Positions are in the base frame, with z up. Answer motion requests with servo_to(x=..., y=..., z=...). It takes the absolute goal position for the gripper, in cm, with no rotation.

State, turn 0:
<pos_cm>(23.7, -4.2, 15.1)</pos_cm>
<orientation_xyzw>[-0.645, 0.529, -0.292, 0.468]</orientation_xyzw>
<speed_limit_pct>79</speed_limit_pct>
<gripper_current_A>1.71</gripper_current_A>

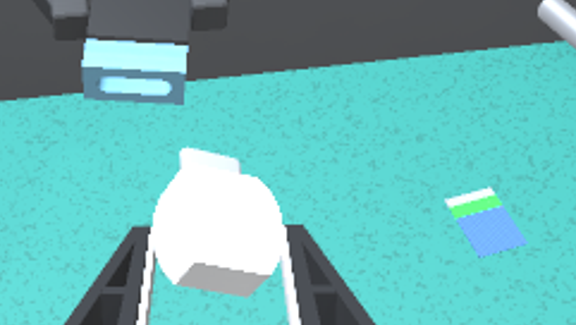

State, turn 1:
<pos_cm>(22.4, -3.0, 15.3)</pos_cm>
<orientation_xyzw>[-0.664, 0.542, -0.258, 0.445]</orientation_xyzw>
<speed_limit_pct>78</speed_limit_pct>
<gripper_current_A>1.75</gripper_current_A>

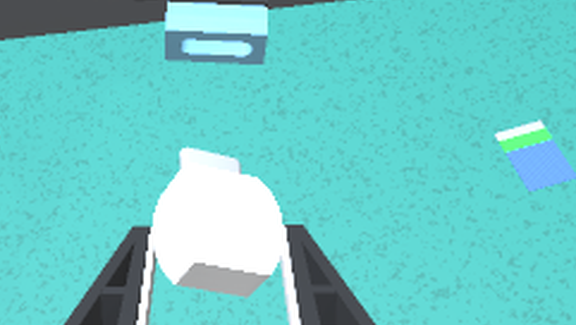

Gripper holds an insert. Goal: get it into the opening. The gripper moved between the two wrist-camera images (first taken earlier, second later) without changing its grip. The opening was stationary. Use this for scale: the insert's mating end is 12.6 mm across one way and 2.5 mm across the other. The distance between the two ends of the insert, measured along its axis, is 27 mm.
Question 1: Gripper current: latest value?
1.75 A
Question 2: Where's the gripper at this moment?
(22.4, -3.0, 15.3)
